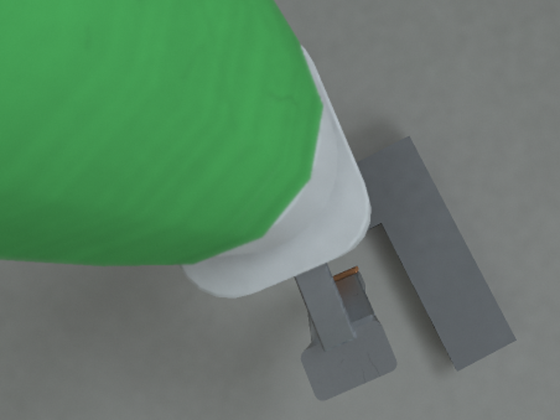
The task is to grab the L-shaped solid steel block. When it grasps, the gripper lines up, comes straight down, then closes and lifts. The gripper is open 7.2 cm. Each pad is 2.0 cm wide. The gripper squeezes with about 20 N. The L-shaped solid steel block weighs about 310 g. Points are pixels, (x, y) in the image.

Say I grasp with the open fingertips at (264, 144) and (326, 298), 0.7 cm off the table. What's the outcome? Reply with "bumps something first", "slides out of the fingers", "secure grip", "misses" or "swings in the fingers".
secure grip
